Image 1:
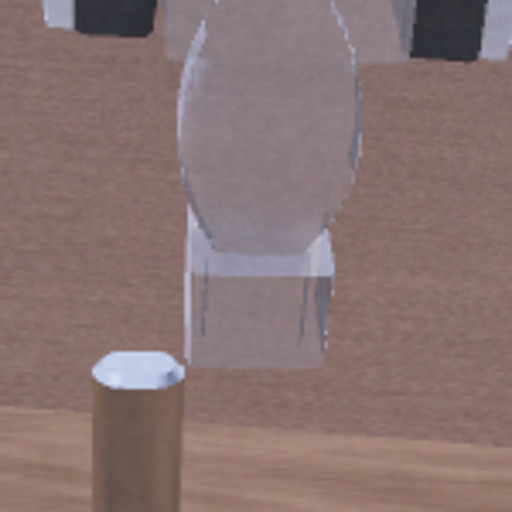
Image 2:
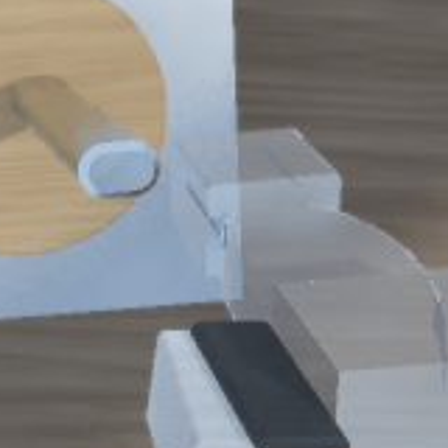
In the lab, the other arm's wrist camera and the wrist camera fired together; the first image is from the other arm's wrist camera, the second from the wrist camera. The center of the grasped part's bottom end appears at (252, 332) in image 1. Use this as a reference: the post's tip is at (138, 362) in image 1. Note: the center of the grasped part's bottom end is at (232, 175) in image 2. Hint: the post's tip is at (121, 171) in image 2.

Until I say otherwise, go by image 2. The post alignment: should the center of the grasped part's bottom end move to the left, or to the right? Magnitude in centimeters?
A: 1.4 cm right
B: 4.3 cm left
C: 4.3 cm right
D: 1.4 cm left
D
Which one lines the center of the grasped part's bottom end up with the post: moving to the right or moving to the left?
left
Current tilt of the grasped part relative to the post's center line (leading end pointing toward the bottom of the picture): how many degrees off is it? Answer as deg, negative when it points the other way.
-12.5
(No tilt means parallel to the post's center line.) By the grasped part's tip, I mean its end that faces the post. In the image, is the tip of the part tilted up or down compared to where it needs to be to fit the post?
up
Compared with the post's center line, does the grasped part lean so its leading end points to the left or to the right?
left
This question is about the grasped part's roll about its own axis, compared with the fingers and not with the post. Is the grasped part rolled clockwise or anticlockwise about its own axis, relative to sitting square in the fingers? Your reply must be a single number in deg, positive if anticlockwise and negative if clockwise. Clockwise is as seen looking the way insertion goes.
6.3
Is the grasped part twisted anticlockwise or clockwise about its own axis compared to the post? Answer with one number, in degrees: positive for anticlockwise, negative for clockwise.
0.4
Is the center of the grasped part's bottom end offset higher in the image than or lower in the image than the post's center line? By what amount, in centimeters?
higher, 0.1 cm
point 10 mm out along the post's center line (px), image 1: (139, 292)
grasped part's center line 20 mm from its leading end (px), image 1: (263, 204)
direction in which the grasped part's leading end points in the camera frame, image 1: [0.09, 0.72, 0.68]
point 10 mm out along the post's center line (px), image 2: (139, 188)
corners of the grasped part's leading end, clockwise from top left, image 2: (172, 138), (296, 126), (291, 212), (171, 224)
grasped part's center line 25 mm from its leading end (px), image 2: (304, 266)
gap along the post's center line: 0.5 cm
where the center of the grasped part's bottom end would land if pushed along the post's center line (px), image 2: (221, 168)
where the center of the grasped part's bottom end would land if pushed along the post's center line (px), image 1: (250, 366)
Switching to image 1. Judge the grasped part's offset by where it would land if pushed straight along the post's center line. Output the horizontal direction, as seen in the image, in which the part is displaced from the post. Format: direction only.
right
